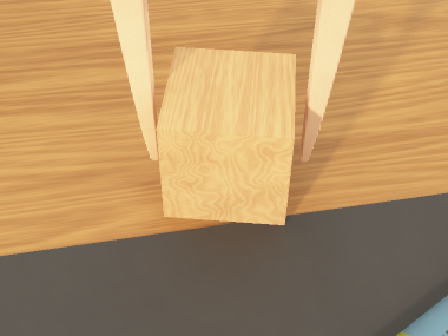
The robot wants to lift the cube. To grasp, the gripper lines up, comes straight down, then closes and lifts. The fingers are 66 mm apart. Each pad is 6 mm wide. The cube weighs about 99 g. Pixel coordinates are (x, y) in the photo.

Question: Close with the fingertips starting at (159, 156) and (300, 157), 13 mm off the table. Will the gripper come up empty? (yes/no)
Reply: no
